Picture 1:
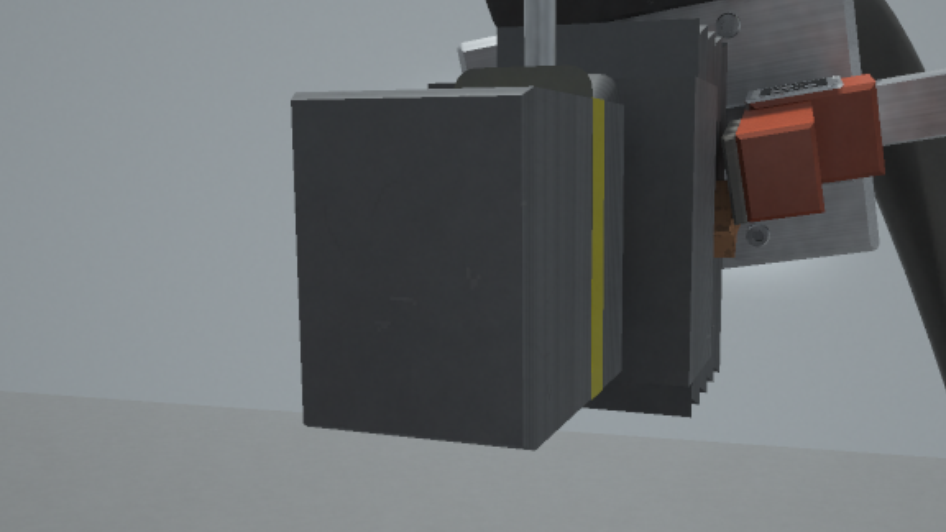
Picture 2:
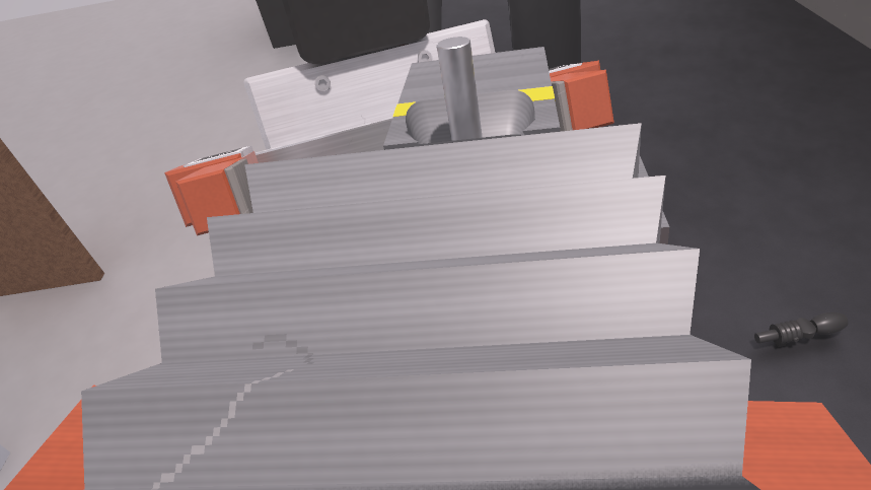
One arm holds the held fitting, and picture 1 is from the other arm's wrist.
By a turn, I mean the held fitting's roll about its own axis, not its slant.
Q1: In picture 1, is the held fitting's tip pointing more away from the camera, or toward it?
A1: toward
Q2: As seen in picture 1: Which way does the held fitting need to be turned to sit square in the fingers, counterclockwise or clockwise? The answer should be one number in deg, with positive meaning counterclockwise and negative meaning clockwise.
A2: 9
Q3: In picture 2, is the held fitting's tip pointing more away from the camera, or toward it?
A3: away
